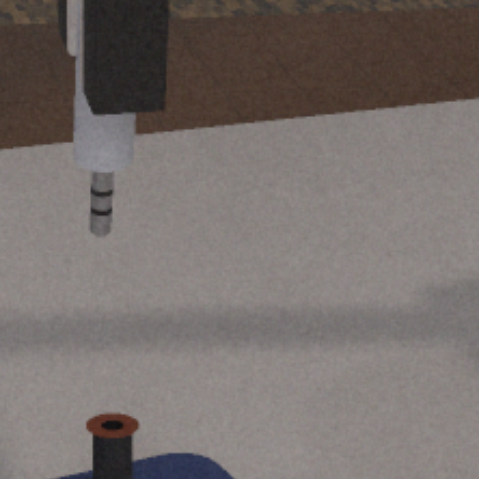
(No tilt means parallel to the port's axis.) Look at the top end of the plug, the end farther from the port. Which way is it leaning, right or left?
Right
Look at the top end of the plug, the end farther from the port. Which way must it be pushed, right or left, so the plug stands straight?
Left
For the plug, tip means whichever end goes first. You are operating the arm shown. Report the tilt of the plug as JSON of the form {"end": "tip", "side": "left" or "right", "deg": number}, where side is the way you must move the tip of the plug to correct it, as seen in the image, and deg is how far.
{"end": "tip", "side": "right", "deg": 2}
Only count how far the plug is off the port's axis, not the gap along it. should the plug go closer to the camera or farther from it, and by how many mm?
farther from the camera, 2.6 mm
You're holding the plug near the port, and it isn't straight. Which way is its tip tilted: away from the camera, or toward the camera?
away
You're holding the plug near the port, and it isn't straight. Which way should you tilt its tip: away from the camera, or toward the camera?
toward
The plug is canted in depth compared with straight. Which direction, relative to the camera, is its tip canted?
Away from the camera
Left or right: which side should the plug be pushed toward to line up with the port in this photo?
right
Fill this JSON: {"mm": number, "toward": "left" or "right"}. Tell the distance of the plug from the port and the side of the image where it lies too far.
{"mm": 2.0, "toward": "left"}
